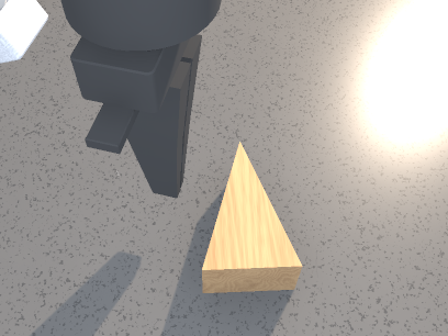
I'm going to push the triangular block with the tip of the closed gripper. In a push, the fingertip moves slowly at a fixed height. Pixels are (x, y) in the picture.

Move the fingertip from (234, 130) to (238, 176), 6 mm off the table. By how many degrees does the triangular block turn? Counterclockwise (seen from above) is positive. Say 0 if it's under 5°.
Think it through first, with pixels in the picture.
In the picture, it goes mostly down.
The center of mass is at (246, 234). Projected to the push's height, it's at (245, 243).
The push's line passes through the center of mass.
Pushing down, through the center of mass, slides it with almost no turn.
Answer: 0
